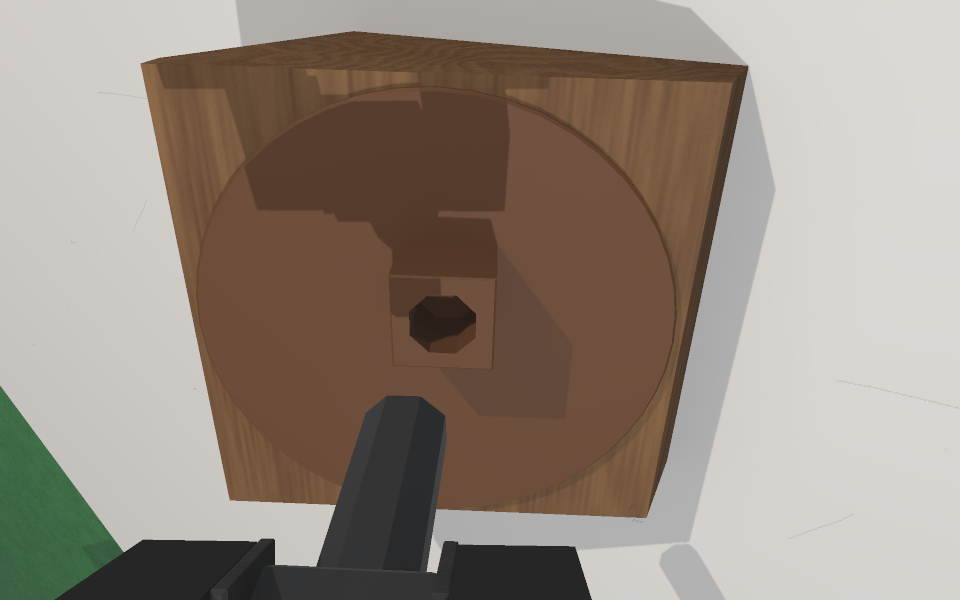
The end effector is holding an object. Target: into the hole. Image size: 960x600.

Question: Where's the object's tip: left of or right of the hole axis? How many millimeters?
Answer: Left, 3 mm
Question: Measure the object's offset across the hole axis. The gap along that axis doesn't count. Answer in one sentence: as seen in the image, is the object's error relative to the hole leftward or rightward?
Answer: Its error is leftward.
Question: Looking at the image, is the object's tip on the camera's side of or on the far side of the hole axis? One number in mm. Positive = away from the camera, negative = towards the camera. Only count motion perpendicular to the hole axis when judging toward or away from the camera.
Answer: 3
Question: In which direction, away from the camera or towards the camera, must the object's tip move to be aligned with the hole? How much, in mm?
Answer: Towards, 3 mm
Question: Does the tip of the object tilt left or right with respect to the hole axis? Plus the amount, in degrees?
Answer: Right, 1°
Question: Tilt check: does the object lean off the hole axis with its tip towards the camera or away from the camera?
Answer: Towards
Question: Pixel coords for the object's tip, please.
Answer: [406, 427]
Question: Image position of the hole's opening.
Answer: [442, 324]
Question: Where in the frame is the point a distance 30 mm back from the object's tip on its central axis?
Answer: [368, 587]
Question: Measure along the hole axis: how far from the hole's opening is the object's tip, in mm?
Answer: 30 mm
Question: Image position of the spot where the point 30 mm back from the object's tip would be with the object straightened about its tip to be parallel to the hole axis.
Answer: [375, 580]
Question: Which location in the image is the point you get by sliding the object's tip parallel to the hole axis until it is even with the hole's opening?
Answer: [425, 334]
